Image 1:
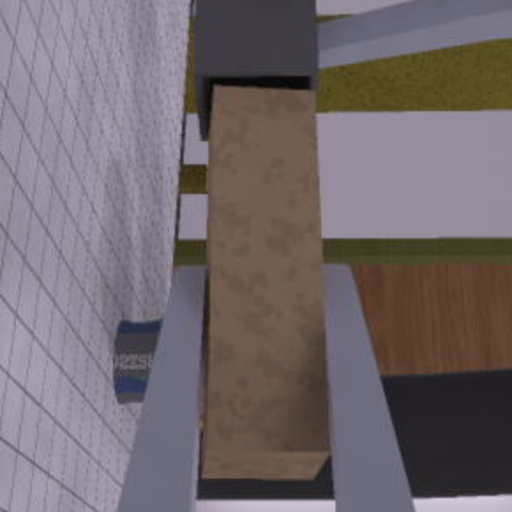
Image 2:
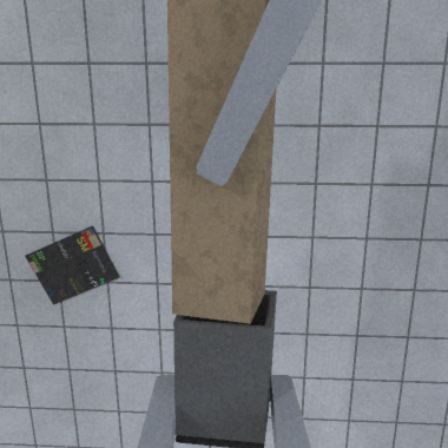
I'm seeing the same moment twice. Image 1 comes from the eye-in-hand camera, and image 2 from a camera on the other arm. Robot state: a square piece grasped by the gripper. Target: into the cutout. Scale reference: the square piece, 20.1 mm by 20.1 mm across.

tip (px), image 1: (259, 116)
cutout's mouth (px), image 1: (256, 108)
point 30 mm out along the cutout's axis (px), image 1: (257, 239)
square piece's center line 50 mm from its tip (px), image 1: (262, 347)
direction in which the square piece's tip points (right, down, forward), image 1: [-0.01, -0.88, 0.47]
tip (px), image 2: (220, 303)
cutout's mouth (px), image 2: (228, 305)
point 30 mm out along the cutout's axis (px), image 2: (231, 191)
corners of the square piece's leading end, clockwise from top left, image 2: (194, 285), (264, 293), (250, 323), (172, 314)
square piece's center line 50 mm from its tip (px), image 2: (224, 100)
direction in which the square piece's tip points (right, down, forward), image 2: [-0.02, 0.89, 0.46]
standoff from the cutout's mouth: 0.7 mm
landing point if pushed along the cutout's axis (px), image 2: (220, 305)
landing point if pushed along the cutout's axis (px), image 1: (259, 113)
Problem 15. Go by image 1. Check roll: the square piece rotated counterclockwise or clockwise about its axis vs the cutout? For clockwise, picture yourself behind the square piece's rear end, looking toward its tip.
clockwise
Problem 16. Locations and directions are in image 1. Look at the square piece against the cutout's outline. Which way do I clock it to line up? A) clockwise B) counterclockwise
B
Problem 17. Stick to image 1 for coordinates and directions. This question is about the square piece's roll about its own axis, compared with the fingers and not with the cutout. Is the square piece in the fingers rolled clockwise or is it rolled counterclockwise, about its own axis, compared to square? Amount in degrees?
clockwise, 6 degrees
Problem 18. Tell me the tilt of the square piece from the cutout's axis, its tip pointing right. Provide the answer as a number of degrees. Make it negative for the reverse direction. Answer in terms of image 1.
0
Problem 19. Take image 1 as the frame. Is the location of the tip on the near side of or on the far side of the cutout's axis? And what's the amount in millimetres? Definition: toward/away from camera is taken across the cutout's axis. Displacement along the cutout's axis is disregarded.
far side, 2.0 mm
